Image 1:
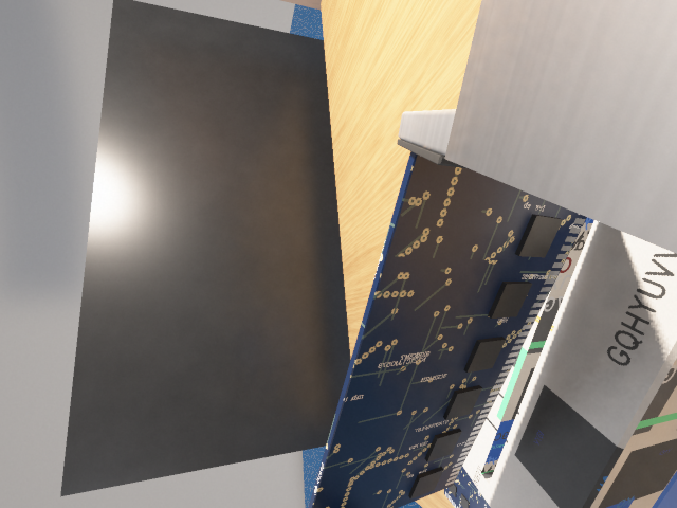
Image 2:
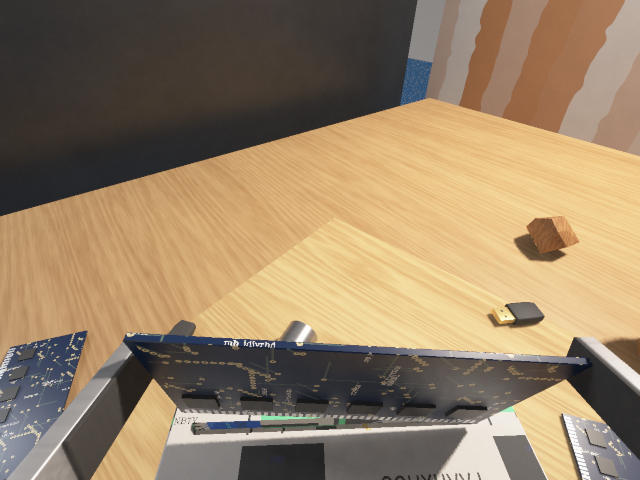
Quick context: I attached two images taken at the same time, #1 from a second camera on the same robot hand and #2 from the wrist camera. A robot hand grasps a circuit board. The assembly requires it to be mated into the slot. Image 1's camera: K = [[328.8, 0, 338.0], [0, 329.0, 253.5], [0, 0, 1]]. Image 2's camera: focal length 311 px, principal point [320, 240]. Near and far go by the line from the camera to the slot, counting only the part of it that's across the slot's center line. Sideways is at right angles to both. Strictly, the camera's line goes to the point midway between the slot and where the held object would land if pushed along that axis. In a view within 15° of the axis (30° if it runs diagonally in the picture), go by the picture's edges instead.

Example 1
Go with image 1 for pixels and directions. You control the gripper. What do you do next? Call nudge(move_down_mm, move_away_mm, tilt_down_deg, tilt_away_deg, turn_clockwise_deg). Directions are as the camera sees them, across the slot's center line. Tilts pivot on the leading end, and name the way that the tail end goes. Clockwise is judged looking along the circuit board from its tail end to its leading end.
nudge(-0.7, -0.1, -2, 10, -2)

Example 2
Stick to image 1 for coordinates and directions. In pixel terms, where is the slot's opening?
[532, 357]

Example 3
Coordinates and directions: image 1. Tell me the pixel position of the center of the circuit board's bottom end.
[510, 363]

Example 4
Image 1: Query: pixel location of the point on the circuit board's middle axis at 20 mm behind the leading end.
[452, 374]

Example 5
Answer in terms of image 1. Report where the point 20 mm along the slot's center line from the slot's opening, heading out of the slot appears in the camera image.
[468, 366]

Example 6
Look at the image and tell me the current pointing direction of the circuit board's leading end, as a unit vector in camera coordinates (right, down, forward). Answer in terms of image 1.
[0.88, 0.04, 0.47]

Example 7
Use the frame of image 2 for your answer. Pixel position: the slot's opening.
[335, 423]

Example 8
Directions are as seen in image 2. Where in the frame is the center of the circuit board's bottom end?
[334, 415]

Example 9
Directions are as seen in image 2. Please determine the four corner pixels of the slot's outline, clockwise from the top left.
[193, 422], [472, 412], [476, 424], [190, 435]

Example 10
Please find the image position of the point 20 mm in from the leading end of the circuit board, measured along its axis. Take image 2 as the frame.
[345, 395]

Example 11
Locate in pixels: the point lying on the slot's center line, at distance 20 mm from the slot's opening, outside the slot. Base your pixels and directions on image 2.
[338, 394]

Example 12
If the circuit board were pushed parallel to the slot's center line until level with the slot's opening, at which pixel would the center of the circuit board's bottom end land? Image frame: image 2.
[333, 424]

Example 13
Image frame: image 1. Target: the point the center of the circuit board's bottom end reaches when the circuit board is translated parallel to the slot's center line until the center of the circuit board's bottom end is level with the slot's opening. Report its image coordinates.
[532, 360]

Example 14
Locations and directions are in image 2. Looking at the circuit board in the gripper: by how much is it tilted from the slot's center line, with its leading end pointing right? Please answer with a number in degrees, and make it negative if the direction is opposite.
-7
